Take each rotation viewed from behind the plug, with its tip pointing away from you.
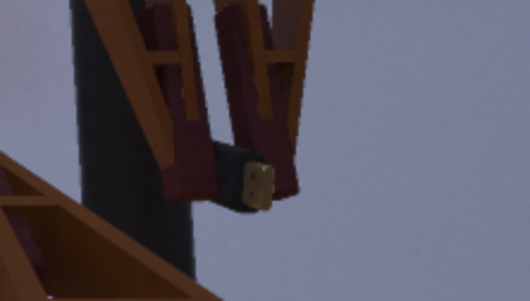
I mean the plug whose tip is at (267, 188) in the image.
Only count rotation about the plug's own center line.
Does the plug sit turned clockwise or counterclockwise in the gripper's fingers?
counterclockwise
